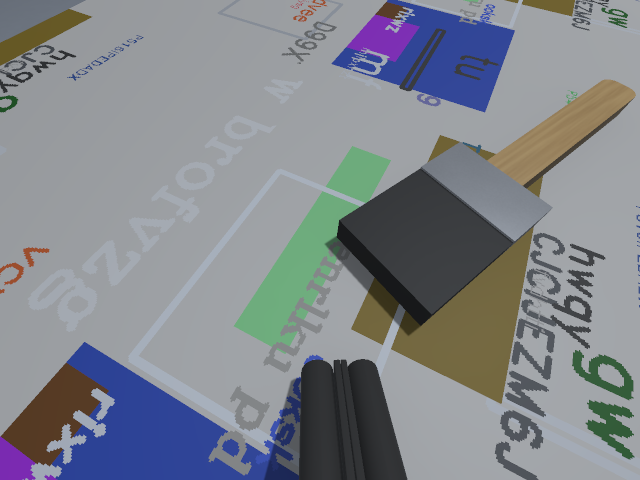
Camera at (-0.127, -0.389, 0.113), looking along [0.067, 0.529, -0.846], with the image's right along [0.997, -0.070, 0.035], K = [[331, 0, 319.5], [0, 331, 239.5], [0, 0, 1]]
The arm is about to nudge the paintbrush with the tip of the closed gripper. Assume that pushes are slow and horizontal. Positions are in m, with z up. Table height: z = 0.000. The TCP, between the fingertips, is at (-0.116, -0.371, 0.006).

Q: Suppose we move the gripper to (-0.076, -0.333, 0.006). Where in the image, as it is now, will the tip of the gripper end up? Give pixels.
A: (433, 261)

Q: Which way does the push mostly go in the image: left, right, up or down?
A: up

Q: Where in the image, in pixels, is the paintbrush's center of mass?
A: (497, 182)

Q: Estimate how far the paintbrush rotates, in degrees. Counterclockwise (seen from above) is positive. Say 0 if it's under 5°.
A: 0

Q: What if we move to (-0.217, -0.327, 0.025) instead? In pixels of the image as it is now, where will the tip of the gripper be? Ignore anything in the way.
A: (0, 234)

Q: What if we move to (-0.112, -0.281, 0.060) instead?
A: (336, 35)

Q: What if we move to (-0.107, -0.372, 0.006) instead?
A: (367, 378)
